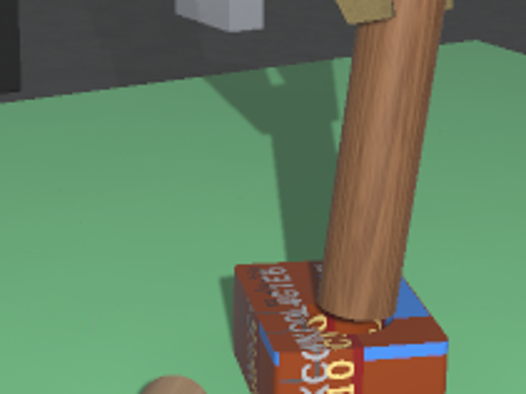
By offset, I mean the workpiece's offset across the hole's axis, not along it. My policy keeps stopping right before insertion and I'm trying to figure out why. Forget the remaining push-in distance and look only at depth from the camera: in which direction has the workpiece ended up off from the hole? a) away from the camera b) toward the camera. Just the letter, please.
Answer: a
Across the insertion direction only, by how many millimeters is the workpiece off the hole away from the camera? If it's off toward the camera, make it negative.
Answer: +4.0 mm
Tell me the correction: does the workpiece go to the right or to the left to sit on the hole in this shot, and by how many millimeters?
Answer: To the left, 2.9 millimeters
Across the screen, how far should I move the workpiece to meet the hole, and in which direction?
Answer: 2.9 mm to the left
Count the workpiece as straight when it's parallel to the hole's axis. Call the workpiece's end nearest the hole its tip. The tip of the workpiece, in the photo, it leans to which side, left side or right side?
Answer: left
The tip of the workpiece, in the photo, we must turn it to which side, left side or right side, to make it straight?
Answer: right
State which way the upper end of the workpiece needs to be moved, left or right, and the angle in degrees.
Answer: Left, 6 degrees
